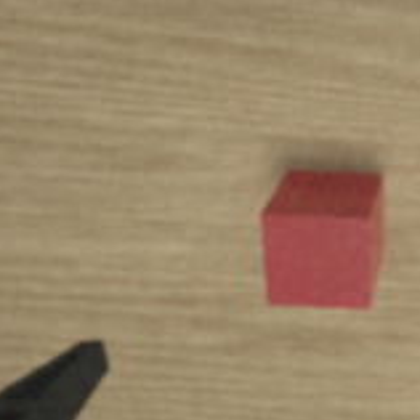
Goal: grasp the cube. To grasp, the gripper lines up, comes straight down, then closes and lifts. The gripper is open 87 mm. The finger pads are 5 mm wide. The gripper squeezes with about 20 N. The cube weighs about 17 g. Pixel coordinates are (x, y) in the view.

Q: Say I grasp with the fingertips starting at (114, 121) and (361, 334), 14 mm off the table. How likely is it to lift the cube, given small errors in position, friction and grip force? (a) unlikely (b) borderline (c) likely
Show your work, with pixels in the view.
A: Way in: clear.
The fingers overlap it by 13 mm from their tips.
They meet a corner or a slope.
That's too steep for friction to hold.
Answer: a
